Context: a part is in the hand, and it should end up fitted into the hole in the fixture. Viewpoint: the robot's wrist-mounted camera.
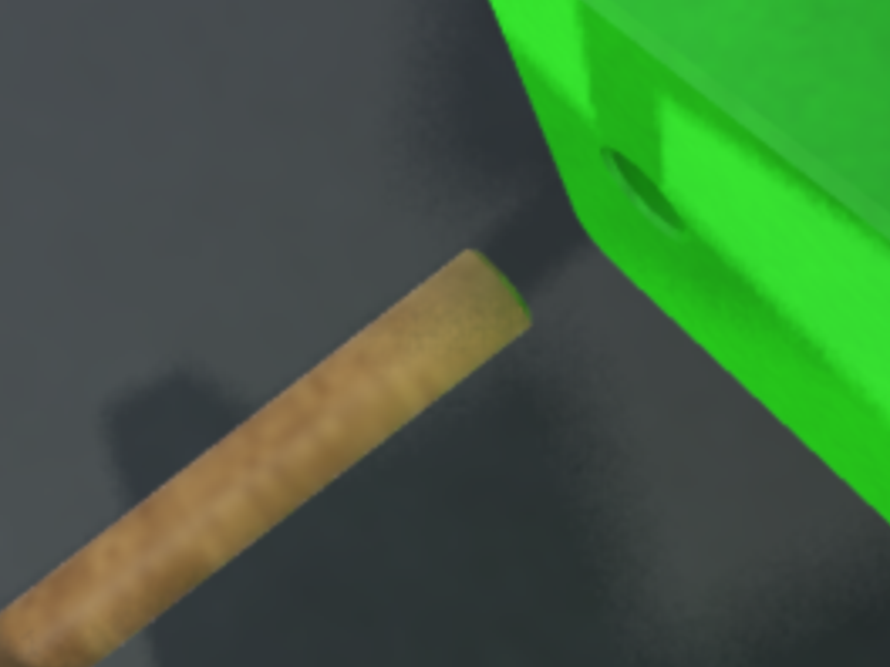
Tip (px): [503, 283]
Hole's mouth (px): [643, 194]
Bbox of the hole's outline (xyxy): [605, 152, 683, 237]
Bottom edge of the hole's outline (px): [681, 236]
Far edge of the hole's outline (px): [633, 201]
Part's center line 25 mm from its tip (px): [71, 619]
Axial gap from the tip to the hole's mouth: 7.5 mm
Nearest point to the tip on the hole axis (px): [513, 295]
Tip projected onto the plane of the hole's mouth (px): [632, 183]
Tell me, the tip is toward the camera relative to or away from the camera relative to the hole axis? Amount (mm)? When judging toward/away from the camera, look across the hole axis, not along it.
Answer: Away, 0.2 mm
